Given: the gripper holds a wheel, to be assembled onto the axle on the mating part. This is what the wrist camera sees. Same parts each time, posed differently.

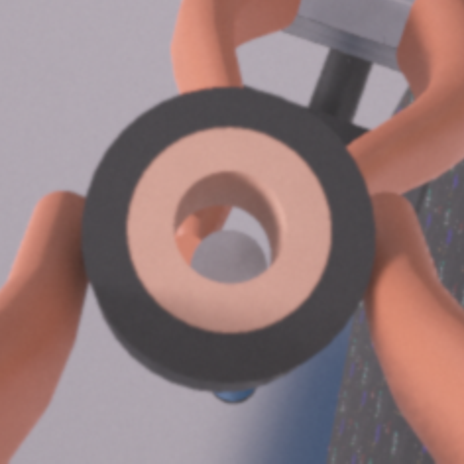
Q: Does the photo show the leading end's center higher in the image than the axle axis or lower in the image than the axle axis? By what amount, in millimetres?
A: lower, 1.4 mm
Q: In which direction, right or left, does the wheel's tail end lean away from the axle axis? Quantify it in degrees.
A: right, 4°
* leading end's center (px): (221, 254)
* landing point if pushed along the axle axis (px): (222, 280)

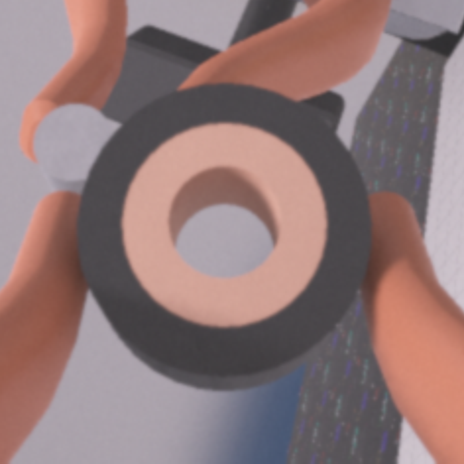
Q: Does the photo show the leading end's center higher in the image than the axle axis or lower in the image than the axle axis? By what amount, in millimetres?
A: lower, 14.5 mm
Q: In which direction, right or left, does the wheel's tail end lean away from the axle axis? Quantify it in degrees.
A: left, 1°
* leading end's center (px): (224, 253)
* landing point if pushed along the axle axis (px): (223, 264)

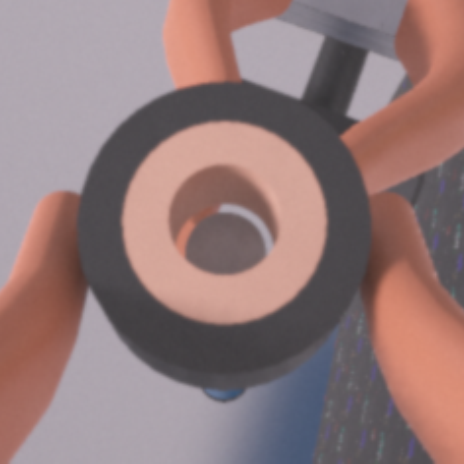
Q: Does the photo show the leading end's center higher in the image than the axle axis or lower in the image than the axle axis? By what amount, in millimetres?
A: lower, 1.8 mm
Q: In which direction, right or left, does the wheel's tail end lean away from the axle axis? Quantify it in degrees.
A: 0°
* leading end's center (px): (224, 253)
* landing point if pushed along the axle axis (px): (224, 267)

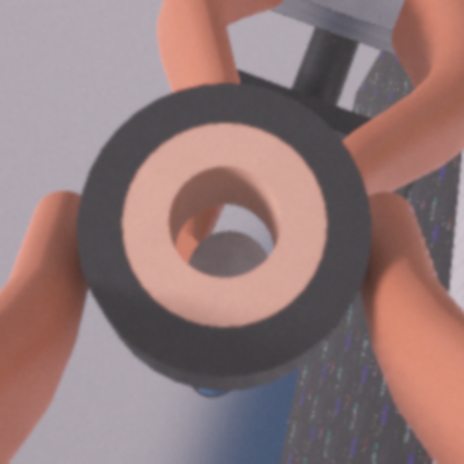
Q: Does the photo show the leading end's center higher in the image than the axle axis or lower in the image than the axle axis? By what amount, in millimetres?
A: higher, 1.5 mm
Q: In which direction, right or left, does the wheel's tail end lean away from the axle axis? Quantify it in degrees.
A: left, 1°
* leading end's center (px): (224, 253)
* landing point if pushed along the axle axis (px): (223, 260)

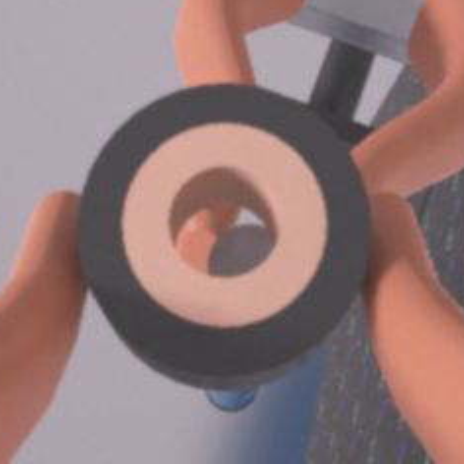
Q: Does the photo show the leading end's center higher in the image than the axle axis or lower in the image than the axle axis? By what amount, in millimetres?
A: higher, 0.3 mm
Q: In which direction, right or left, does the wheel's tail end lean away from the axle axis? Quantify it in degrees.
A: 0°
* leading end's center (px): (224, 253)
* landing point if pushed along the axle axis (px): (224, 262)

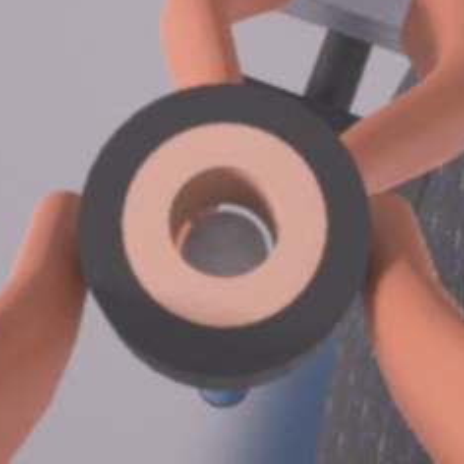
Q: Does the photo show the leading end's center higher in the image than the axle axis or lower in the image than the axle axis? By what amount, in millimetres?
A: 0.0 mm
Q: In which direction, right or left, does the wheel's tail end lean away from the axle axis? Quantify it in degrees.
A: 0°
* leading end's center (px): (224, 253)
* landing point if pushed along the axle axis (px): (224, 254)

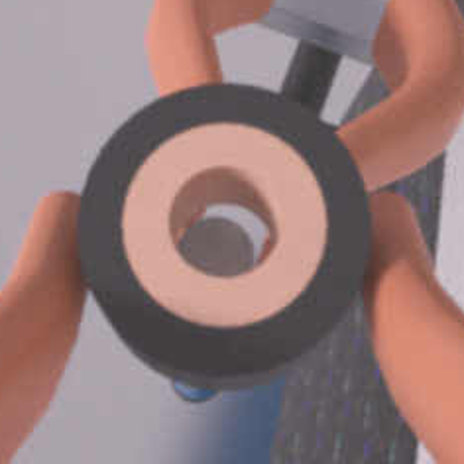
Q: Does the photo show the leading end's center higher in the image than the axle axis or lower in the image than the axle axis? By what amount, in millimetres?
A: lower, 1.8 mm
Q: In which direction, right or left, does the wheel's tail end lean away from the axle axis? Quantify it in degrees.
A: left, 2°
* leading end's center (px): (224, 253)
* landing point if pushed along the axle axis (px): (221, 271)

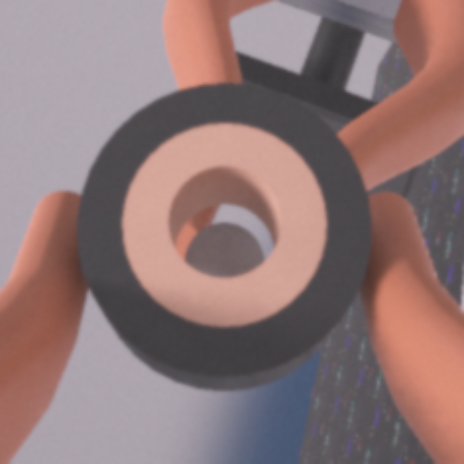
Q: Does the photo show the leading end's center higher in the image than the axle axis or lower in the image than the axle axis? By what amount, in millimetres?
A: lower, 0.6 mm
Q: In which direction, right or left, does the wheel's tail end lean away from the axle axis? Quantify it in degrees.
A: 0°
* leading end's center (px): (224, 253)
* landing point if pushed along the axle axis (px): (224, 267)
